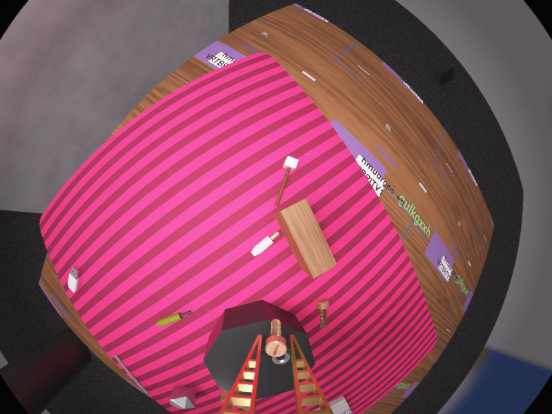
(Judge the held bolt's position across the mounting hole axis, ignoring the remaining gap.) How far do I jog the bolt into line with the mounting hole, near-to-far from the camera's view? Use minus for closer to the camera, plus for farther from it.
+43.6 mm

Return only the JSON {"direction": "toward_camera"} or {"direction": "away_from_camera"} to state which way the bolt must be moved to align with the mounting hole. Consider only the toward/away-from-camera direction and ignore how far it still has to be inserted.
{"direction": "away_from_camera"}

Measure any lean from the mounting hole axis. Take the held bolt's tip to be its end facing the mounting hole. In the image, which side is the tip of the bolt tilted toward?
Right

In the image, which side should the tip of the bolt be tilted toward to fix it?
Left
